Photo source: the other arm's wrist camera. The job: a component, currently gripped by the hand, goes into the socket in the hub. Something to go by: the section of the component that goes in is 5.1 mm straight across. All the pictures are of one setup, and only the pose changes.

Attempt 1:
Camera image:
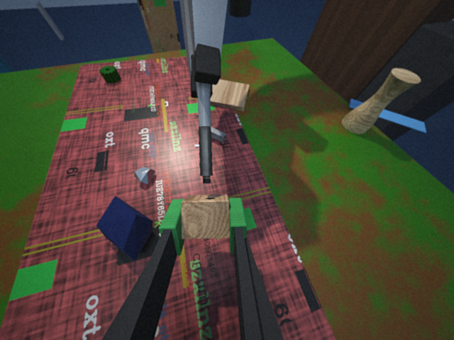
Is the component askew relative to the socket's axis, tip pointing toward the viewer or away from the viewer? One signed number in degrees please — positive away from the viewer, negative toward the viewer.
-1
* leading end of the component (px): (206, 183)

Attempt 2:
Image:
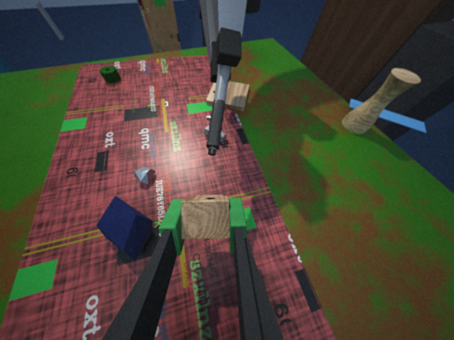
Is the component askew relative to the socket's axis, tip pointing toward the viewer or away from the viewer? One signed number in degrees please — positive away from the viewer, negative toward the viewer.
-10
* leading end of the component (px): (211, 154)

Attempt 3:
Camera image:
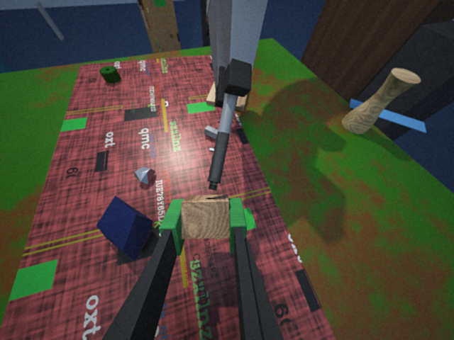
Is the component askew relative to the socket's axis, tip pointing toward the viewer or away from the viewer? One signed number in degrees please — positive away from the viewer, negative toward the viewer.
-9
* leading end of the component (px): (212, 189)

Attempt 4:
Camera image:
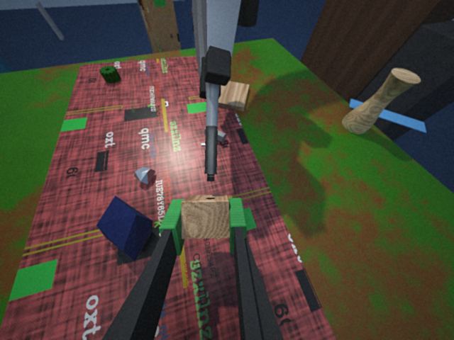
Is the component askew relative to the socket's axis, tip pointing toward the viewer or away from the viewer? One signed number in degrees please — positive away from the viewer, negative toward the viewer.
-2
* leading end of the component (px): (210, 181)

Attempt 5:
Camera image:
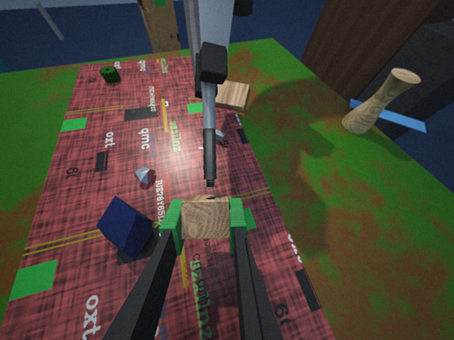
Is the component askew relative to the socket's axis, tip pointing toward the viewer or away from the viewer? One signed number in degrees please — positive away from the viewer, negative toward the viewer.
0
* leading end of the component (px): (210, 186)
